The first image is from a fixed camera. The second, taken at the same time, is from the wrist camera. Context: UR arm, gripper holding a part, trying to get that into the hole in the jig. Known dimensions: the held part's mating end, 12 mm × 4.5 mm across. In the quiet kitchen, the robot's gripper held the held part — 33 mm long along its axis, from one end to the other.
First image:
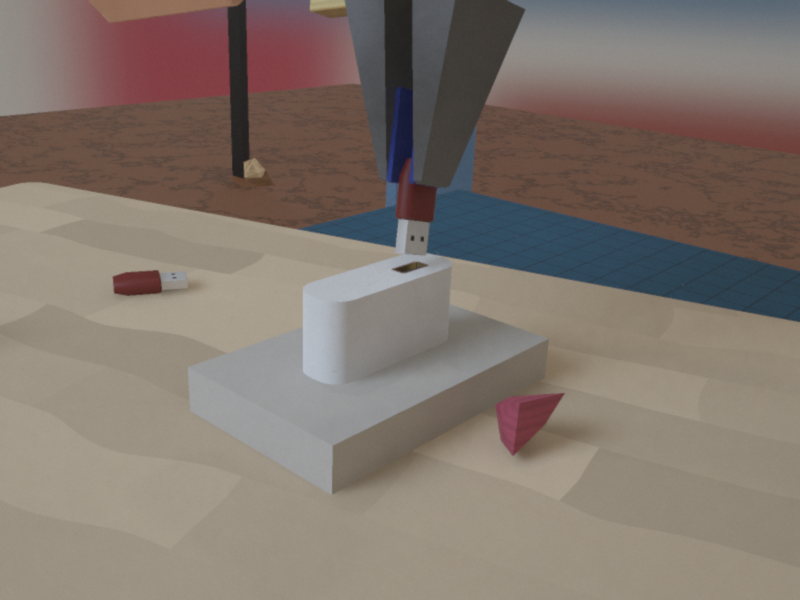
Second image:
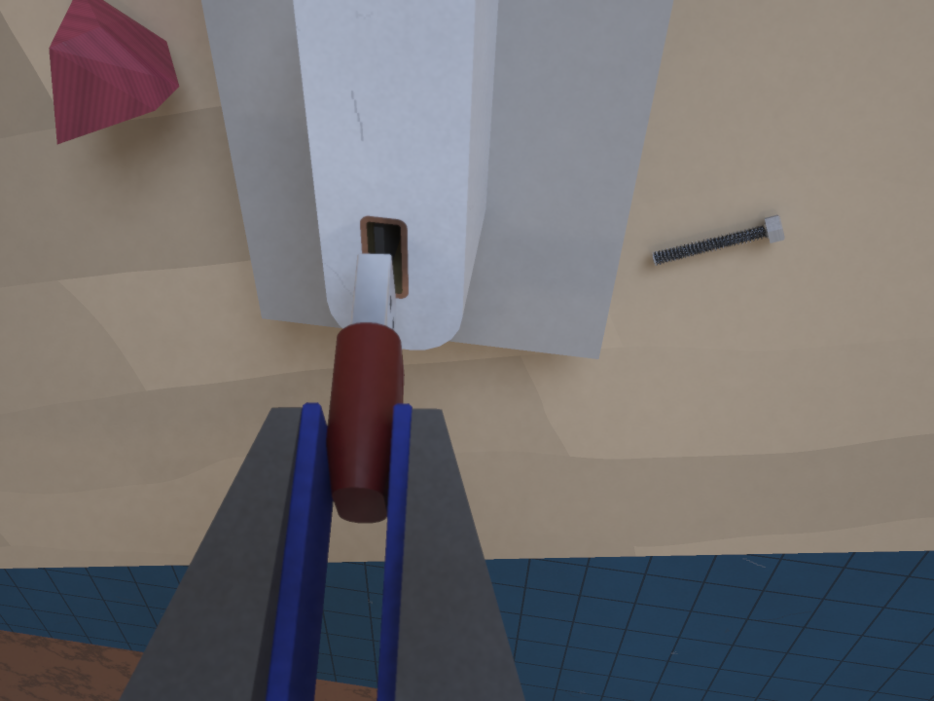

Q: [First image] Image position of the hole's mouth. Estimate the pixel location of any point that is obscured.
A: [410, 267]
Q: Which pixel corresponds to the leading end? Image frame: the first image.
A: [410, 254]
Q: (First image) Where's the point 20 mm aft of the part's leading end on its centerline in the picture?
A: [416, 197]
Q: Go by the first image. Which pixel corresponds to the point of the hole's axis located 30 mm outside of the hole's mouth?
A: [414, 183]
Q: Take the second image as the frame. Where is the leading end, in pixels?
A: [377, 279]
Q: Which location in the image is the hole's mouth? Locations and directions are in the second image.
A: [385, 258]
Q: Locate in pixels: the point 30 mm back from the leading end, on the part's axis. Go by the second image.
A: [362, 484]
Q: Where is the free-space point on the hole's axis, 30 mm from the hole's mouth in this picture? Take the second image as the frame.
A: [329, 415]
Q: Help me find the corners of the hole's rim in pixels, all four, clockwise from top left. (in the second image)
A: [366, 221], [400, 224], [402, 294], [370, 290]
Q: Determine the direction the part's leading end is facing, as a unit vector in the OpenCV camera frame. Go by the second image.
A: [0.00, -0.85, 0.53]
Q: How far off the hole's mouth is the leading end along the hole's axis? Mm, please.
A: 4.8 mm
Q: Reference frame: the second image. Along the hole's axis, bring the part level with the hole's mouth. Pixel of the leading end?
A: [385, 258]
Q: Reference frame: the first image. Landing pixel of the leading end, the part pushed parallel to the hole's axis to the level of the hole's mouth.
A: [410, 267]
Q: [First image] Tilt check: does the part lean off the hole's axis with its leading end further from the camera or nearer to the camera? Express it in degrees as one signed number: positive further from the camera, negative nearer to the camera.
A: -16
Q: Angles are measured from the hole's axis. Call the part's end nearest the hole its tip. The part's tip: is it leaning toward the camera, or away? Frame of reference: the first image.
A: toward
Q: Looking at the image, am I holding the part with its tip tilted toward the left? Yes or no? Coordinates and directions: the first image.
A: Yes
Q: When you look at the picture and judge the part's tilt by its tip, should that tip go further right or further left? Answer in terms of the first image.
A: The tip should go further right.
